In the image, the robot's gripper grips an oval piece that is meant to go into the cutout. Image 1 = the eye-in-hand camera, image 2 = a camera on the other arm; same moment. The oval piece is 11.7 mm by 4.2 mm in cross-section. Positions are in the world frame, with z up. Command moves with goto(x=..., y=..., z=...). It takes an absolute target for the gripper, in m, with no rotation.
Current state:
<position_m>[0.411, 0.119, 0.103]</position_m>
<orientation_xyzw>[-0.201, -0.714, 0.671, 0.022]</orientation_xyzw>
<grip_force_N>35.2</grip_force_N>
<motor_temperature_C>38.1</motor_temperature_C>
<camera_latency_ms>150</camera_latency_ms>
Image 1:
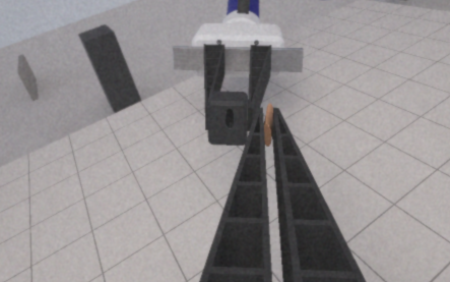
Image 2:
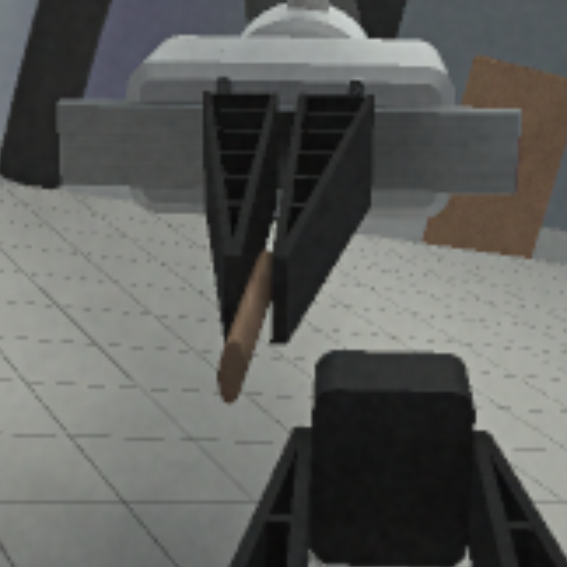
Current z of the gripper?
0.103
